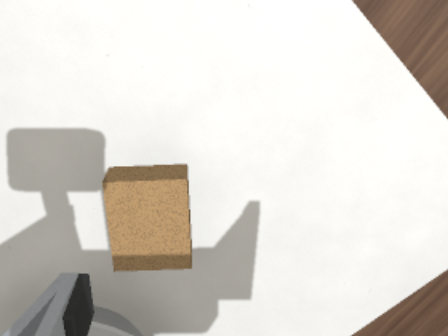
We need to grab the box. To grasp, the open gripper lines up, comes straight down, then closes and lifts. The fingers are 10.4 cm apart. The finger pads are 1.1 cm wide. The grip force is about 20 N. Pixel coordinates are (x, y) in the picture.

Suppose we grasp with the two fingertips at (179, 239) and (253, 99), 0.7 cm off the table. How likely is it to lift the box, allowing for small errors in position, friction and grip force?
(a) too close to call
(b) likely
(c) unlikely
c
